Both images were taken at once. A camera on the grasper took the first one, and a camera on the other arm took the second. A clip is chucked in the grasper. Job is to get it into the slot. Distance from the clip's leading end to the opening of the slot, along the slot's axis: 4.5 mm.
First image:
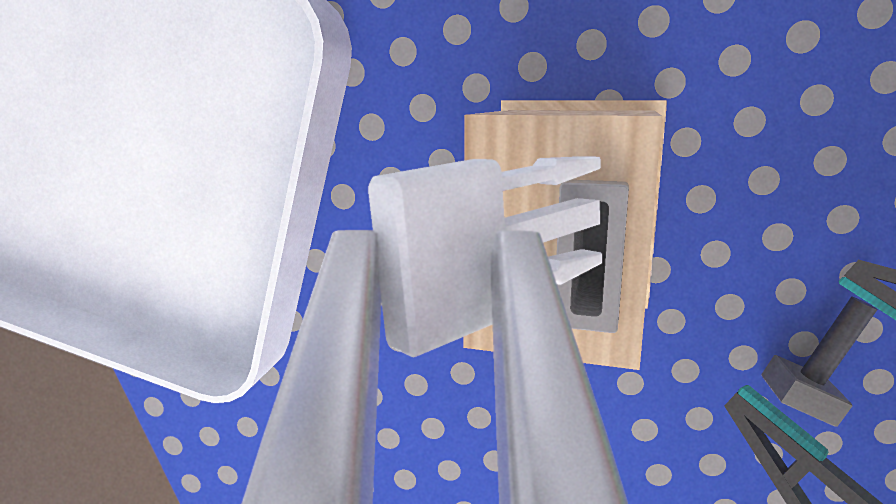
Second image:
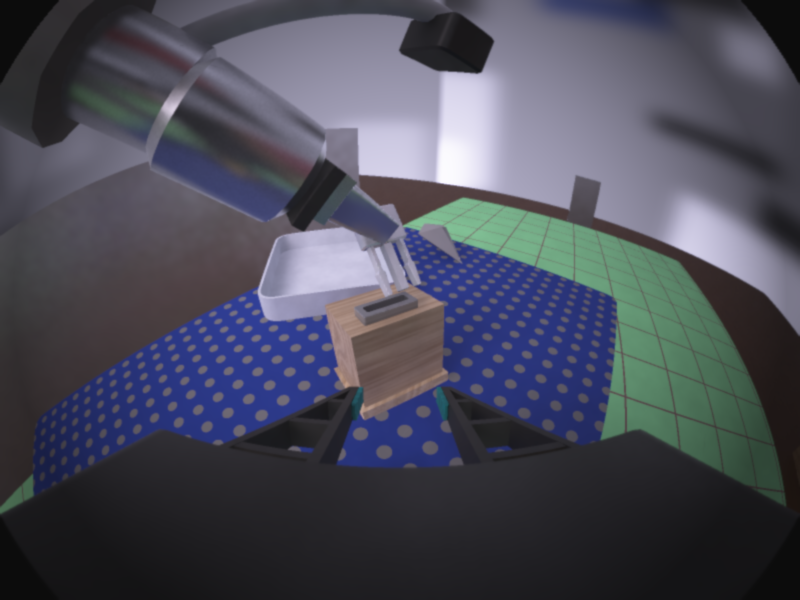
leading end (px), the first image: [589, 210]
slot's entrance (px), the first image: [589, 259]
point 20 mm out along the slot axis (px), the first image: [581, 286]
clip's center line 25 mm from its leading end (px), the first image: [507, 234]
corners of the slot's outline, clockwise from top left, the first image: [575, 200], [609, 201], [601, 317], [569, 314]
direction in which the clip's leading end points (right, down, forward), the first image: [0.76, -0.22, 0.61]
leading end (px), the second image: [403, 290]
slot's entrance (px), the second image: [386, 303]
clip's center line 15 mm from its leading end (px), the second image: [393, 265]
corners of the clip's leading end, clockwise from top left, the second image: [385, 297], [389, 295], [421, 283], [416, 285]
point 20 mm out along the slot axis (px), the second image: [383, 269]
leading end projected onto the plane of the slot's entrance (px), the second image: [404, 297]
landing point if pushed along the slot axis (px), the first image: [591, 206]
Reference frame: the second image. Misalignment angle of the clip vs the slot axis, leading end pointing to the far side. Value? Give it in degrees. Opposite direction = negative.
-27.7
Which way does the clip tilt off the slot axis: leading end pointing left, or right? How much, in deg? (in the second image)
17.8 deg right
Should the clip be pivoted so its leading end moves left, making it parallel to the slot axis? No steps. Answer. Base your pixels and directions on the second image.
yes
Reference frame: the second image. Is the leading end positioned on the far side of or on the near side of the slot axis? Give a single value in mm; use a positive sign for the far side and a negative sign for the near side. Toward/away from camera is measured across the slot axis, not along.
6
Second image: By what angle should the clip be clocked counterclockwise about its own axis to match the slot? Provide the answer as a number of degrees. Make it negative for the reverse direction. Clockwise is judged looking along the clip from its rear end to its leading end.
-4.2
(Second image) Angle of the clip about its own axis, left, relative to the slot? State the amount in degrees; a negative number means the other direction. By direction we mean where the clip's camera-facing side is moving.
-4.2
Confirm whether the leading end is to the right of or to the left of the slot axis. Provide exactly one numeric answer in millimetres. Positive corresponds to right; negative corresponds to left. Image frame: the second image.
10
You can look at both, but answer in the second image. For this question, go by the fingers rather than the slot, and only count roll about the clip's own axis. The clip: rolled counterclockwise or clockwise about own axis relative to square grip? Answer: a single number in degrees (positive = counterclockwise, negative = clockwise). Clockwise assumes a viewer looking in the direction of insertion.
8.3
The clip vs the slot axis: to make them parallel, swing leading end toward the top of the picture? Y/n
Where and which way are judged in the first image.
no
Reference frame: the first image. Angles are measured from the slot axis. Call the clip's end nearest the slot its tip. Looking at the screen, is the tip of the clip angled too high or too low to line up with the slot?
Too high
